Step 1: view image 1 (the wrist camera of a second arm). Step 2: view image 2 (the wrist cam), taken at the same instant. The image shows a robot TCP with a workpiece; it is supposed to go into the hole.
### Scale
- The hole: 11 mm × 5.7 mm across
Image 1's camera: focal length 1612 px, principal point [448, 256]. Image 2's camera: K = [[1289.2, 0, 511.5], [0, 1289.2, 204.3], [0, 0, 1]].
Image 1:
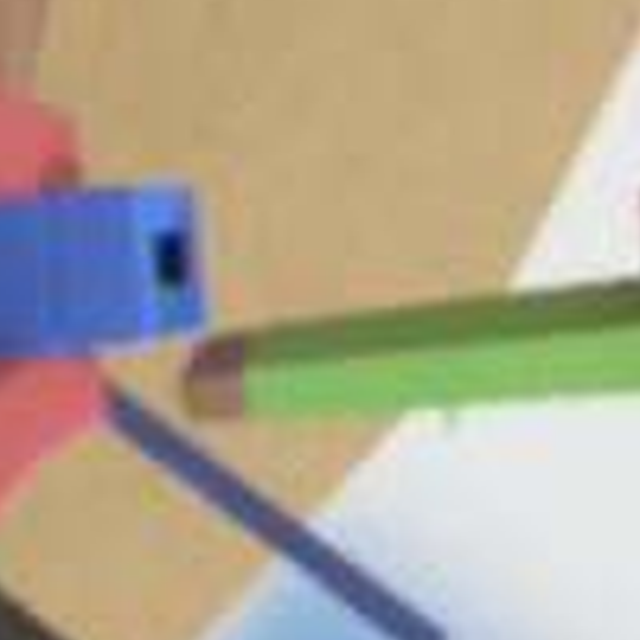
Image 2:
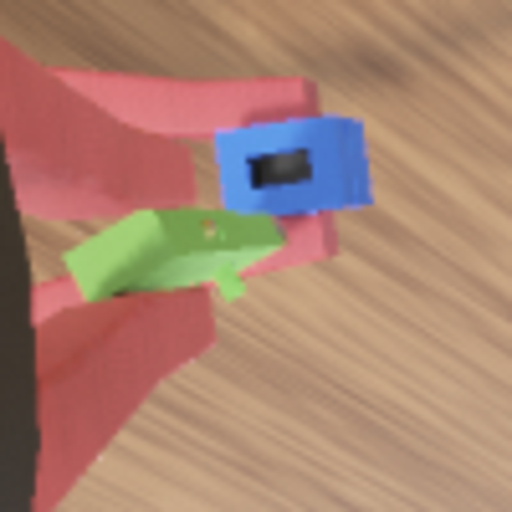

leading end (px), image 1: [191, 379]
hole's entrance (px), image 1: [171, 259]
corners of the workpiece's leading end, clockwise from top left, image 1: [196, 343], [205, 377], [185, 417], [176, 381]
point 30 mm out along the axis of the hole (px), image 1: [457, 232]
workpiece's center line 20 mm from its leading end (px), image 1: [385, 359]
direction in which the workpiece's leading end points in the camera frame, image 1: [-0.98, 0.11, 0.15]
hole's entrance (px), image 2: [279, 168]
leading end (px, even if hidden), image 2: [261, 243]
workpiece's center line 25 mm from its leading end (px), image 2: [211, 248]
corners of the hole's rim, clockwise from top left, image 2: [246, 156], [308, 147], [313, 181], [250, 189]
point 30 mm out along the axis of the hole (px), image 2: [221, 166]
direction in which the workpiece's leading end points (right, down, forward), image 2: [0.11, 0.01, 0.99]
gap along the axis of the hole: 2 mm
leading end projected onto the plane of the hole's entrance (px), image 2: [265, 243]
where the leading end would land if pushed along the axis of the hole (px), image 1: [170, 381]

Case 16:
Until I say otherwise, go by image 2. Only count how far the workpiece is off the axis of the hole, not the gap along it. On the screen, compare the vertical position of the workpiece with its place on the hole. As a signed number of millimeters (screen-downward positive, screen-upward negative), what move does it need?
-13 mm

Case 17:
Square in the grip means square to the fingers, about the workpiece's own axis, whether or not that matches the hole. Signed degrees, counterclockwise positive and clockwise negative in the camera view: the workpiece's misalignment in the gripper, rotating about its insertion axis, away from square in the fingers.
22°

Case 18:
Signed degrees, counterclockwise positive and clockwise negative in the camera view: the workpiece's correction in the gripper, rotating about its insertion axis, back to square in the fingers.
-22°

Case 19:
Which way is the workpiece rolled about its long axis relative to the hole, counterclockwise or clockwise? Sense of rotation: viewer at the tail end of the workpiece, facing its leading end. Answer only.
counterclockwise

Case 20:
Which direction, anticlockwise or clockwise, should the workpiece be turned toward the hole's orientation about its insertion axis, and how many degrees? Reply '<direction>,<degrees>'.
clockwise,22

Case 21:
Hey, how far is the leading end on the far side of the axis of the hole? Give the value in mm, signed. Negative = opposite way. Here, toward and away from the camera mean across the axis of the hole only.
3

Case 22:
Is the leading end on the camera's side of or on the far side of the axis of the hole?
far side

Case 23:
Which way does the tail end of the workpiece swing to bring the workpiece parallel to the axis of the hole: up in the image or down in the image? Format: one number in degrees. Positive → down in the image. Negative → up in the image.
1
